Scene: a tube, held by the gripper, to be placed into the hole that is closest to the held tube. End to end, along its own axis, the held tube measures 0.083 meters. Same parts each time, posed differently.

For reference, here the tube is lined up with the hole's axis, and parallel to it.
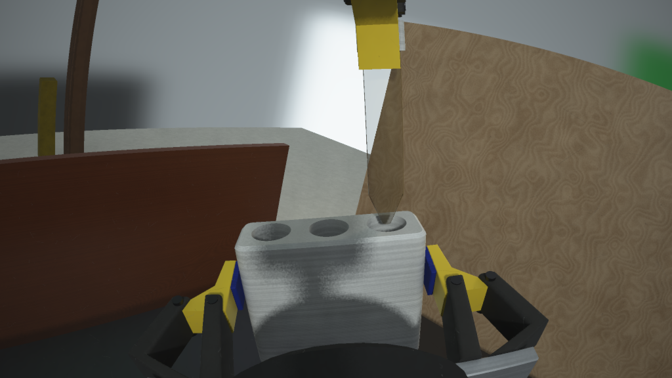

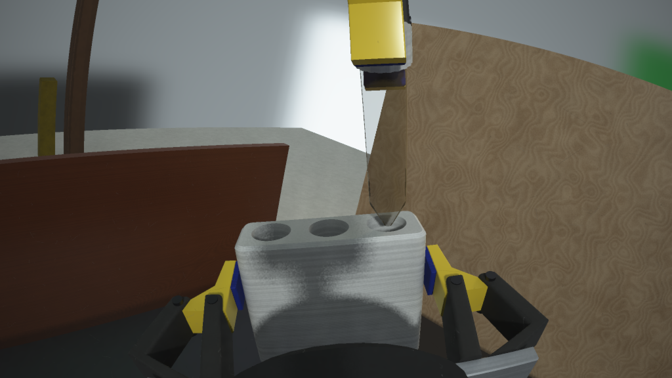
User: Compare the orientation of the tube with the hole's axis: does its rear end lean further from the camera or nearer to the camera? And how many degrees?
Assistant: 21° nearer
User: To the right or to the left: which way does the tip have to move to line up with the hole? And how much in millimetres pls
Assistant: 0.7 mm left
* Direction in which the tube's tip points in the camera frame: [0.10, 0.76, 0.64]
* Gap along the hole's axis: 0.8 mm

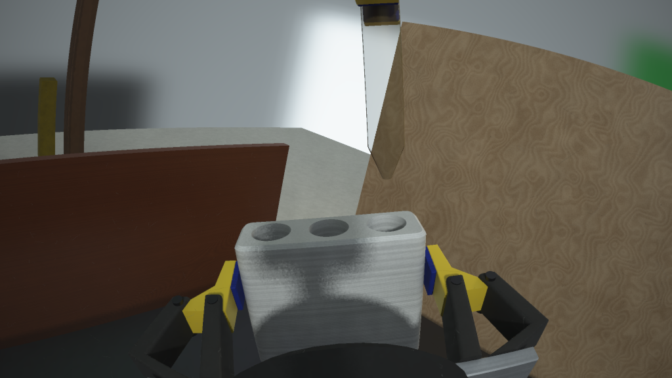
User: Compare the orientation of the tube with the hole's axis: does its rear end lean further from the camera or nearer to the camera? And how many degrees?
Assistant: 0°
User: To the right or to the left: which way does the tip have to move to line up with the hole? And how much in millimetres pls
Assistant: 0.5 mm left
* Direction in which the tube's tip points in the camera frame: [0.06, 0.94, 0.34]
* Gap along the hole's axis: 20.7 mm

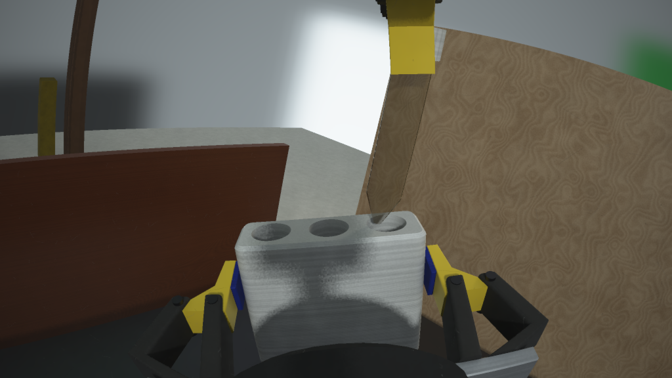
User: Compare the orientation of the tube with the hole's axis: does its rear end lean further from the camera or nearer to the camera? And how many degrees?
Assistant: 7° nearer
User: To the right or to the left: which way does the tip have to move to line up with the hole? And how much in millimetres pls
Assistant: 4.0 mm right
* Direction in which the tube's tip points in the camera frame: [-0.15, 0.88, 0.46]
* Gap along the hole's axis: 0.6 mm

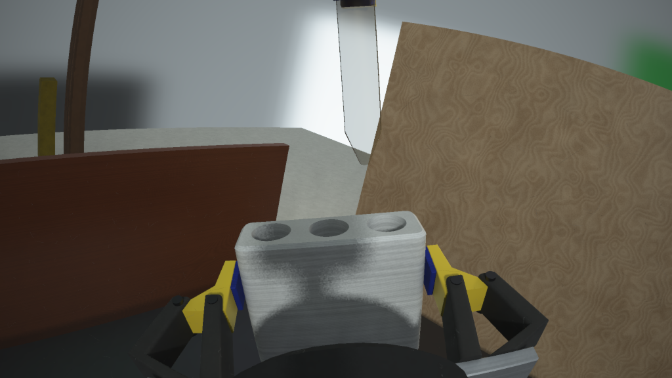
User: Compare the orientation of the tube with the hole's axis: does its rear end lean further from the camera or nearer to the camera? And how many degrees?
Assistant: 1° further
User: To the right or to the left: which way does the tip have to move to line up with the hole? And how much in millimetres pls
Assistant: 8.4 mm right
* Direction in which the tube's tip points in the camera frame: [0.07, 0.94, 0.32]
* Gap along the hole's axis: 26.5 mm

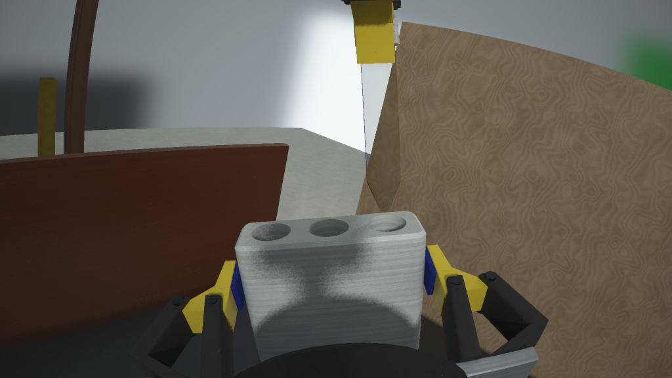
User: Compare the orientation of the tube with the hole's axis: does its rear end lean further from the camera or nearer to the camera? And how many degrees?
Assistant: 6° further
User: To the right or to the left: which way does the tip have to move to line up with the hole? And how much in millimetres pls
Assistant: 0.7 mm right
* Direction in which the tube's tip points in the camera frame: [0.06, 0.97, 0.24]
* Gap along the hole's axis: 3.4 mm

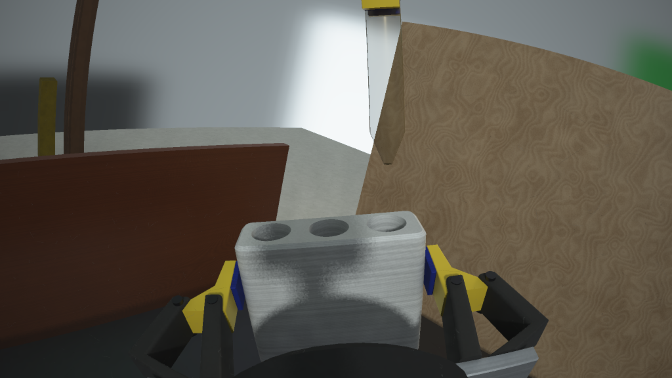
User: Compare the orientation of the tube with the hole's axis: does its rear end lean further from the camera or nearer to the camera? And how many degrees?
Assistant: 8° further
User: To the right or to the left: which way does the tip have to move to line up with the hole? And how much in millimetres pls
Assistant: 1.0 mm left
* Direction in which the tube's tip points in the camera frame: [0.04, 0.98, 0.21]
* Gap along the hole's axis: 24.5 mm

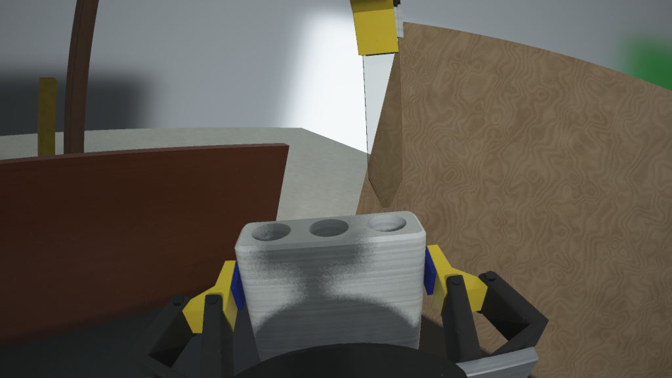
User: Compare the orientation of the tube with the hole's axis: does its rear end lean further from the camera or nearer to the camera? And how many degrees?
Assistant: 0°
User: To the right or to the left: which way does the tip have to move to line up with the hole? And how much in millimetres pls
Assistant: 0.1 mm right
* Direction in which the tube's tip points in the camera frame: [0.06, 0.94, 0.34]
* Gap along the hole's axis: 5.6 mm
